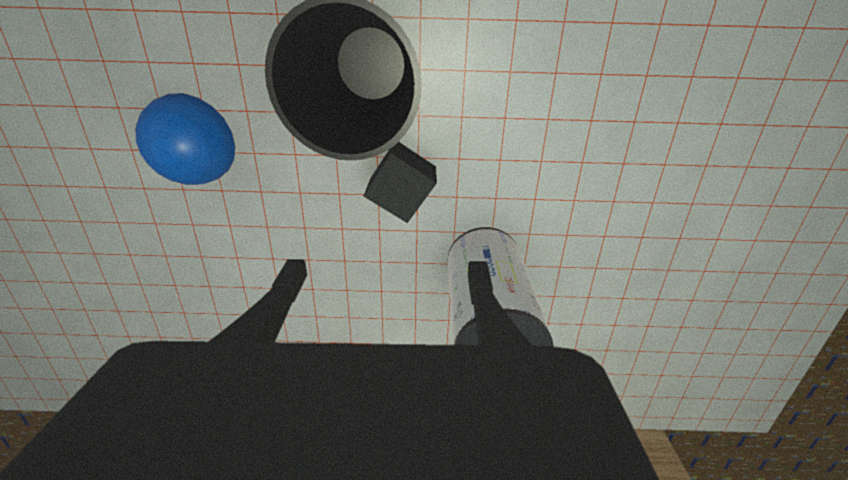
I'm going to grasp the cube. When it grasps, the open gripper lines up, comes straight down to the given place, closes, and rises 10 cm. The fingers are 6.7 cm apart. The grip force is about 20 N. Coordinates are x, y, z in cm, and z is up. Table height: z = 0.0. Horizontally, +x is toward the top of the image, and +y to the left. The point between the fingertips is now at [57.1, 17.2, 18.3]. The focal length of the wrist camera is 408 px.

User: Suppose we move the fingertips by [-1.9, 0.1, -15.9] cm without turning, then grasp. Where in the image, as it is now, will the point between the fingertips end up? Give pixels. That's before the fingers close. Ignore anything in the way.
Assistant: [406, 180]

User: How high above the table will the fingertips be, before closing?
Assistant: 2.3 cm

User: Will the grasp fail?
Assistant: No

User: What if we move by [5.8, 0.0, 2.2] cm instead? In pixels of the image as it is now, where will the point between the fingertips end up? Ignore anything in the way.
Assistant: [371, 142]

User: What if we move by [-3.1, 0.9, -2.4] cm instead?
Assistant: [377, 295]

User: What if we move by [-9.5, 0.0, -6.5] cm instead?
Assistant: [402, 337]

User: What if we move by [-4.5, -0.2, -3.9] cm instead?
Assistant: [400, 300]
